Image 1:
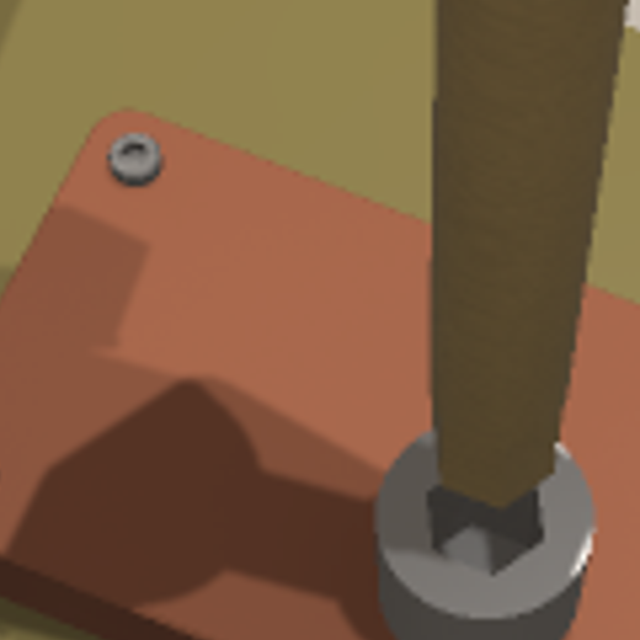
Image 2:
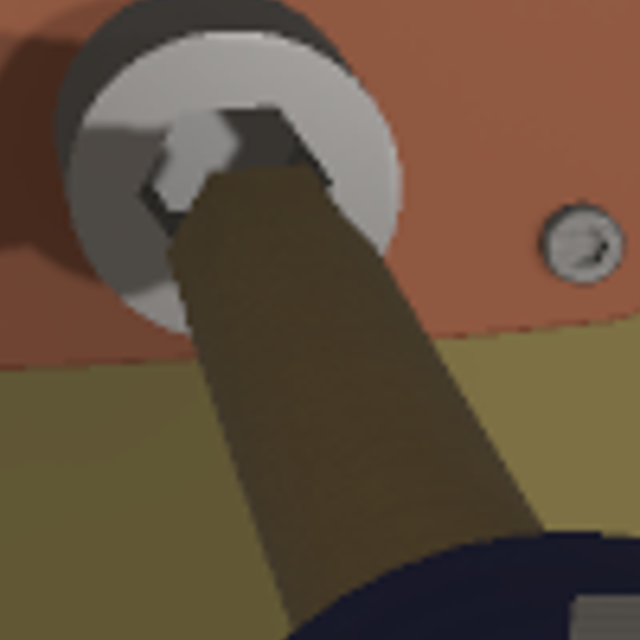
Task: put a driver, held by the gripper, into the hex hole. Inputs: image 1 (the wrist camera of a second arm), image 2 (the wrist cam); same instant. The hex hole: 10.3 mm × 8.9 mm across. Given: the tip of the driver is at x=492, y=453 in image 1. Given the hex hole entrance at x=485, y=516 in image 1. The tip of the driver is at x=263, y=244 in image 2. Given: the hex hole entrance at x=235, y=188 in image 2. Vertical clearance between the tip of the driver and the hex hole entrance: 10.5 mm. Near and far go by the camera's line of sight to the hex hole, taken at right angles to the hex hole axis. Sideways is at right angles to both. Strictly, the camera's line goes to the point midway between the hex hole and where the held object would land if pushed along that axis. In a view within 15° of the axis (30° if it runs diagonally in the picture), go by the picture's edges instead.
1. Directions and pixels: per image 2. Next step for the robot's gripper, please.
It's lined up and straight, so guide it straight in.
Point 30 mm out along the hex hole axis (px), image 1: x=504, y=301
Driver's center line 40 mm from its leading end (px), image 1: x=524, y=83
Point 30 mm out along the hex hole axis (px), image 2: x=313, y=361
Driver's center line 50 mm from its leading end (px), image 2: x=440, y=625
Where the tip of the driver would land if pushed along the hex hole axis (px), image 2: x=239, y=190
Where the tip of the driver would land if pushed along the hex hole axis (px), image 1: x=486, y=518
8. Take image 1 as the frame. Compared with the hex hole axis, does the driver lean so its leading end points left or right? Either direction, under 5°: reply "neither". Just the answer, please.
neither
